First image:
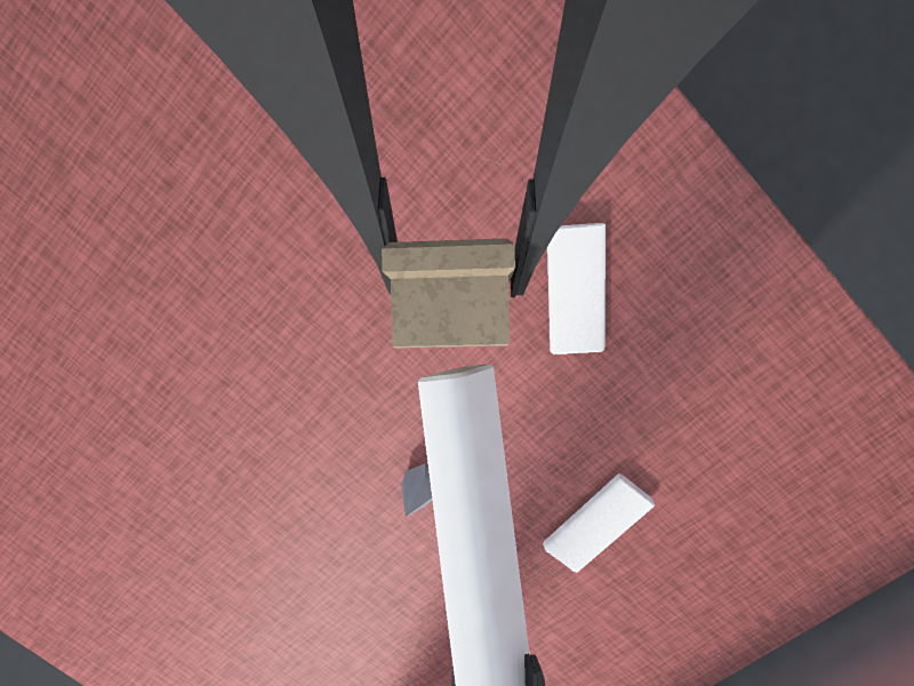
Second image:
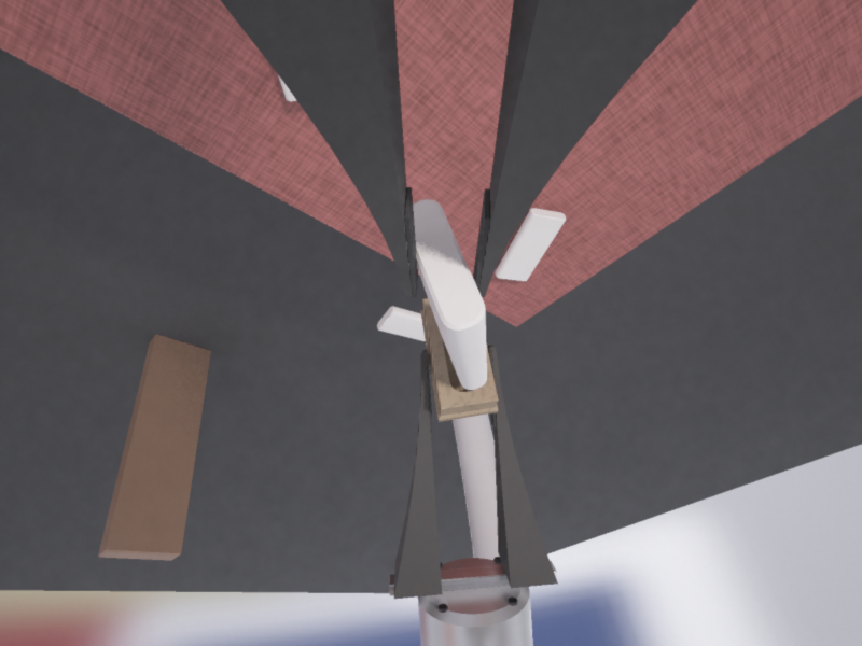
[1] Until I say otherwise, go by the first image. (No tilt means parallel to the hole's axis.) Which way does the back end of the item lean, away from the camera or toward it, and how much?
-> Toward the camera, 3.7 degrees.
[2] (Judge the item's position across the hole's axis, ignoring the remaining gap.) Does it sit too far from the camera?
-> No.
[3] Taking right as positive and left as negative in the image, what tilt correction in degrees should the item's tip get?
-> 5.7°
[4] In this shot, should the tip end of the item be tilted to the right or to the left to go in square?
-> It should be tilted to the right.
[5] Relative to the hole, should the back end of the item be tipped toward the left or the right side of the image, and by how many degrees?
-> Toward the left side, 5.7 degrees
